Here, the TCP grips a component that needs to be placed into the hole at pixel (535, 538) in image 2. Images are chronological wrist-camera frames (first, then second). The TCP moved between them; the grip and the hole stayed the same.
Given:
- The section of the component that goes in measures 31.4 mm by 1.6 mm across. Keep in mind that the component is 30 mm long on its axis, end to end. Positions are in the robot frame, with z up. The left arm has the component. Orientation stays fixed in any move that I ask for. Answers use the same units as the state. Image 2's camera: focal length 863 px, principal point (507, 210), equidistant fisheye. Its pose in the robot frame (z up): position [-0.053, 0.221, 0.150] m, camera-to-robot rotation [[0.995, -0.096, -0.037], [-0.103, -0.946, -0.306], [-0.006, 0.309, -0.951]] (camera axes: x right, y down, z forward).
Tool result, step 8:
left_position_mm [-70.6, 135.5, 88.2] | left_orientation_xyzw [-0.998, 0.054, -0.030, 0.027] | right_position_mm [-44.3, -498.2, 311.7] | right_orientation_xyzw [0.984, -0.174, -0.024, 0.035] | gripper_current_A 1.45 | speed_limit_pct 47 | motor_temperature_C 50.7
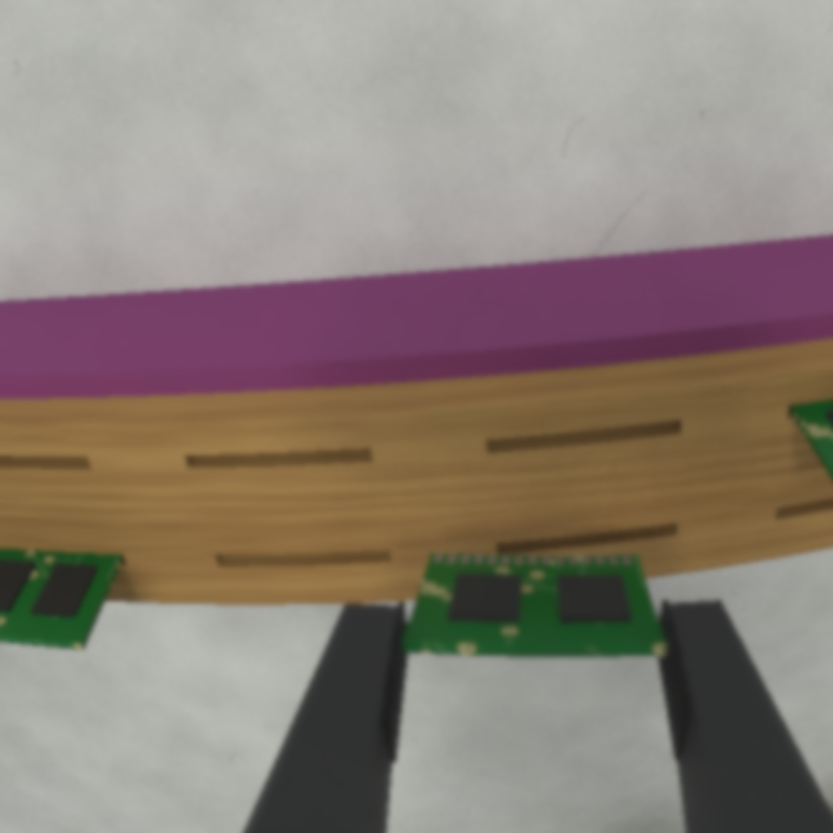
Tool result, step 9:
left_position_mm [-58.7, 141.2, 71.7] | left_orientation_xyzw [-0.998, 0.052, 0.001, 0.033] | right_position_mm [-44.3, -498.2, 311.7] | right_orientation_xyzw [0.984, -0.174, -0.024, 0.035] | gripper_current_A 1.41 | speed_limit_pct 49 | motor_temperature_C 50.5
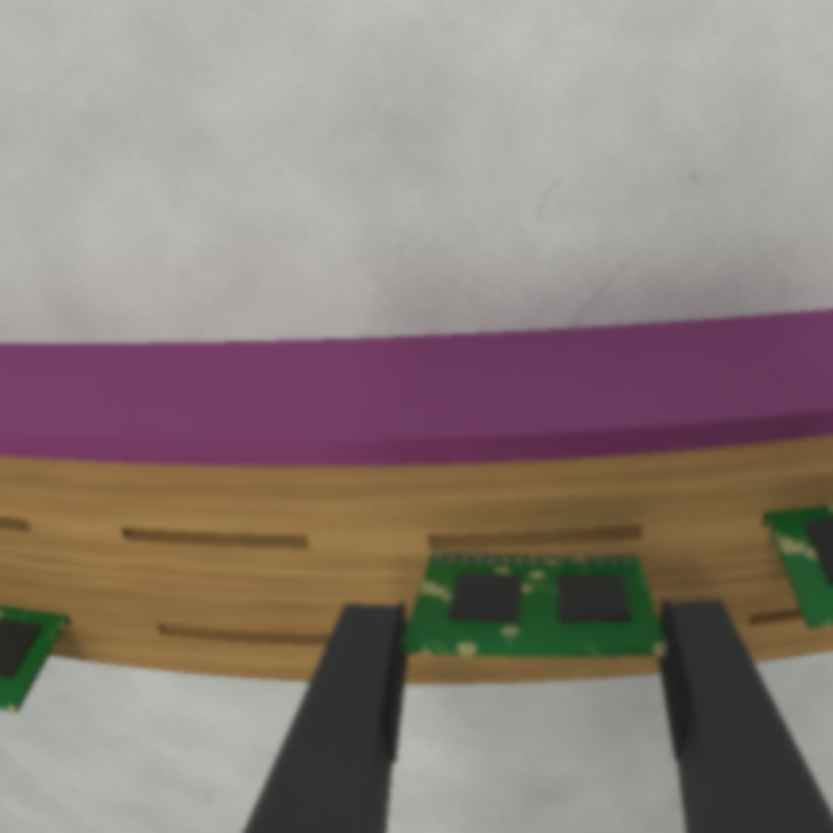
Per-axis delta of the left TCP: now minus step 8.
[11.9, 5.7, -16.5]

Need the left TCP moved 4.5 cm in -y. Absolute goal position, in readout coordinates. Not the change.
[-58.7, 96.2, 71.7]
